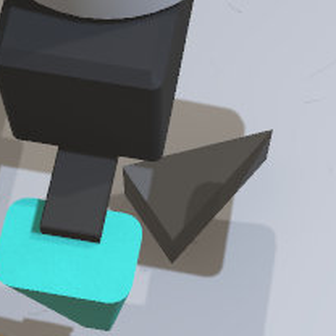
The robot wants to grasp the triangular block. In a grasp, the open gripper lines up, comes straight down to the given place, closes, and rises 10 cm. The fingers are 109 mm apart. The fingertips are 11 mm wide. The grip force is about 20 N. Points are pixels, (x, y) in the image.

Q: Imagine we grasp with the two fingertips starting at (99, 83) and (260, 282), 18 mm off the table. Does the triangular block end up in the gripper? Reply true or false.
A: true
